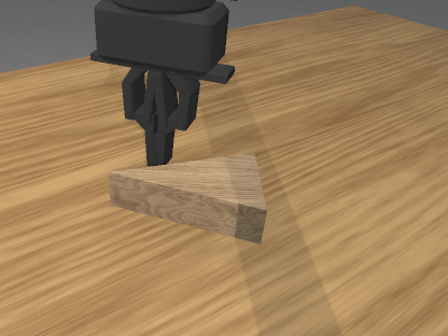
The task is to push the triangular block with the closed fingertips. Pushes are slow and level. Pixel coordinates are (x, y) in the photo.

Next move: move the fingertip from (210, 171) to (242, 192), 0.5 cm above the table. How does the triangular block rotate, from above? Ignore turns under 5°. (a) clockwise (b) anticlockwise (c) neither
a

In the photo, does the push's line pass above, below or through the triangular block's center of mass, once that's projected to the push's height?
Above it
